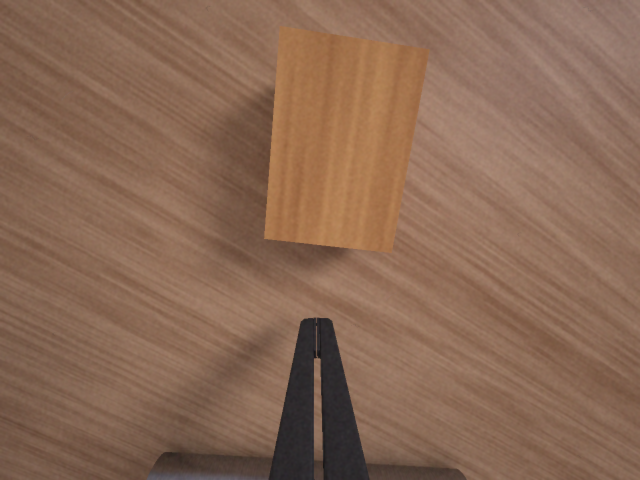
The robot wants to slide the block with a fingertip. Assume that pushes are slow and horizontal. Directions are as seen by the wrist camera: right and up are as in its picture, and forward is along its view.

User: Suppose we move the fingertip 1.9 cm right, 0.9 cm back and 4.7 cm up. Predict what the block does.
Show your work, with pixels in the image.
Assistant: The push goes from (316, 321) to (363, 211).
In the image, it goes mostly up.
The center of mass is at (337, 157).
The push's line passes right of the center of mass.
Pushing up, right of the center of mass, turns it counterclockwise.
Answer: It slides, and turns counterclockwise by about 15° (seen from above).

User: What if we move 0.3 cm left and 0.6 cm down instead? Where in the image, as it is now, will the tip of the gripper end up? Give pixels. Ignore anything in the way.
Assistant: (310, 334)

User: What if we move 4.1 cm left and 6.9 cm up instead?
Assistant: (222, 163)

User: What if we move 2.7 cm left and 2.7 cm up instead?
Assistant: (254, 258)

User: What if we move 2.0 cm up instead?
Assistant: (316, 276)
